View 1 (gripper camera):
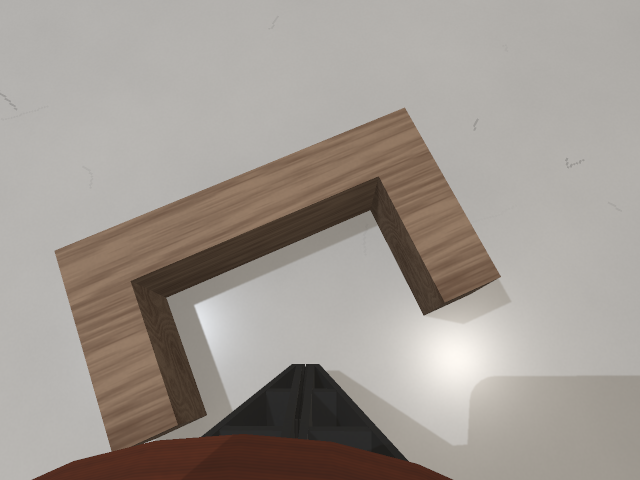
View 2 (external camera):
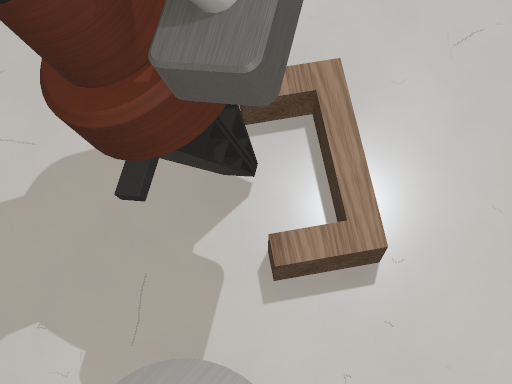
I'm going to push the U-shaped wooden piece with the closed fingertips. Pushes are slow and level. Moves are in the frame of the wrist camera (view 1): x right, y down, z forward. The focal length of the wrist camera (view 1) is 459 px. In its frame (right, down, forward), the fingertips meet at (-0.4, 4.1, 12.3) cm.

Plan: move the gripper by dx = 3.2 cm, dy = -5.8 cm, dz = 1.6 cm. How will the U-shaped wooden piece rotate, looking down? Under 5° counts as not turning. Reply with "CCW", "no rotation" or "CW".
CCW
